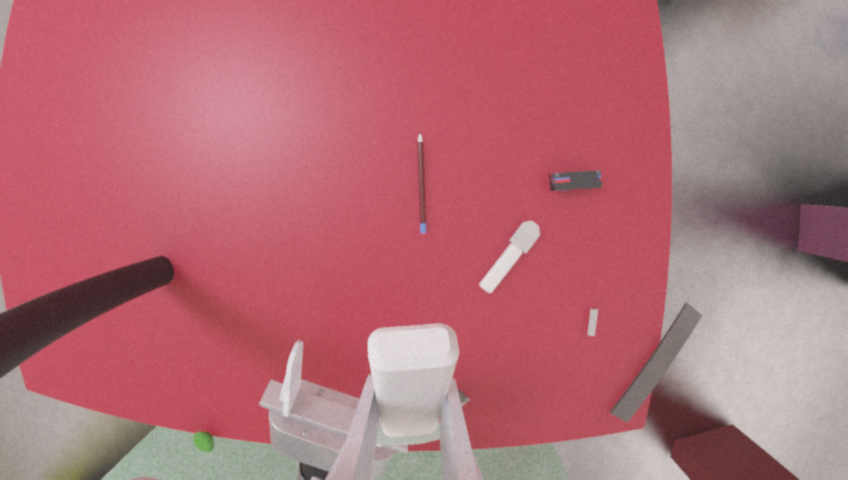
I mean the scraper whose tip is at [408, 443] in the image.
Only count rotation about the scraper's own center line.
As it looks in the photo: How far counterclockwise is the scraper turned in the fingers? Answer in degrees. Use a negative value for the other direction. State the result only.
+8
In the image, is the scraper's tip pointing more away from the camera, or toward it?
Away
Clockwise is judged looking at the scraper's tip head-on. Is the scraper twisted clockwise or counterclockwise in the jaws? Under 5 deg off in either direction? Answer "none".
Clockwise
